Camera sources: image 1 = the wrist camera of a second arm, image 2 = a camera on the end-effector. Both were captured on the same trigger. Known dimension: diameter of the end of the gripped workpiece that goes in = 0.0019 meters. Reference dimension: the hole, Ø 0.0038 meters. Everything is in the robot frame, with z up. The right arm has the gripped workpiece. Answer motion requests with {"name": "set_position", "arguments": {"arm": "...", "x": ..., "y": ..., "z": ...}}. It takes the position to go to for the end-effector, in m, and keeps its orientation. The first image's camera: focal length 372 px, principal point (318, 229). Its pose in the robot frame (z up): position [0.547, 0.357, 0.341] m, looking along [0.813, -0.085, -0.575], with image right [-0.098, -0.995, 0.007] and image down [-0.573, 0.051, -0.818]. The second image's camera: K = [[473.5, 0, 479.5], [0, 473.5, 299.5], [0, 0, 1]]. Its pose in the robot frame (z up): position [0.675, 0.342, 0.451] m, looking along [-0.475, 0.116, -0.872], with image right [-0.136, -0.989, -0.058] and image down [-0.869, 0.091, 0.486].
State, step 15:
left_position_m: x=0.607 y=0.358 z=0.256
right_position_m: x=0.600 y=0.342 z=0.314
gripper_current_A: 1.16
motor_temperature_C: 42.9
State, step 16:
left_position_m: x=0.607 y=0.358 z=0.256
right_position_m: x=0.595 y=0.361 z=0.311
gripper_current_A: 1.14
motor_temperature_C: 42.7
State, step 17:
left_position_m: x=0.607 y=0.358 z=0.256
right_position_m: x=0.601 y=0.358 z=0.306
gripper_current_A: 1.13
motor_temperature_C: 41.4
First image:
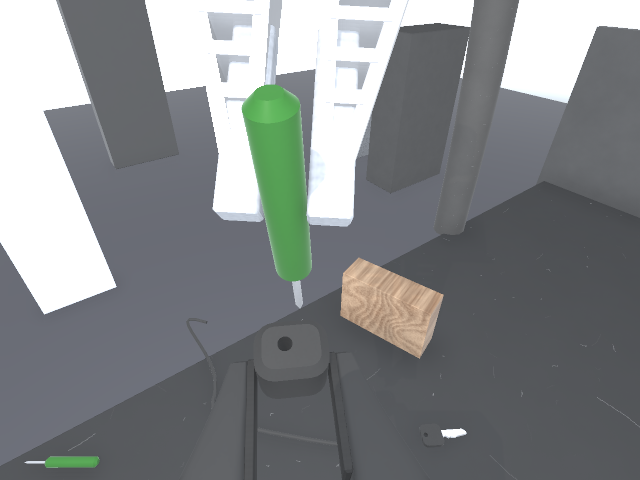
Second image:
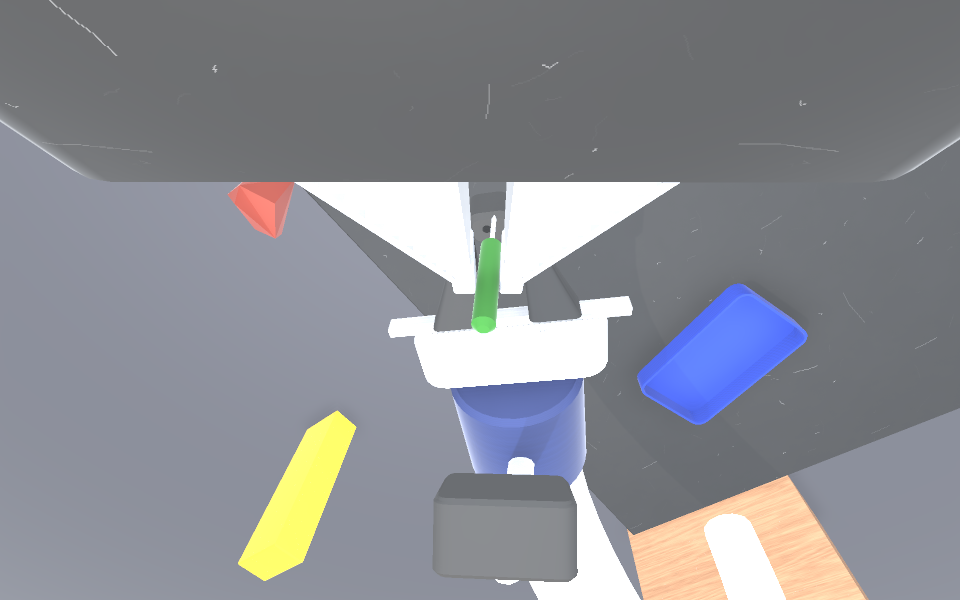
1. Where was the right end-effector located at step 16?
x=0.595 y=0.361 z=0.311

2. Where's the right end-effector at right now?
x=0.601 y=0.358 z=0.306

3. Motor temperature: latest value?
41.4 C

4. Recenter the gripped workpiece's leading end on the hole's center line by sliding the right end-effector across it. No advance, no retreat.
{"name": "set_position", "arguments": {"arm": "right", "x": 0.593, "y": 0.362, "z": 0.304}}
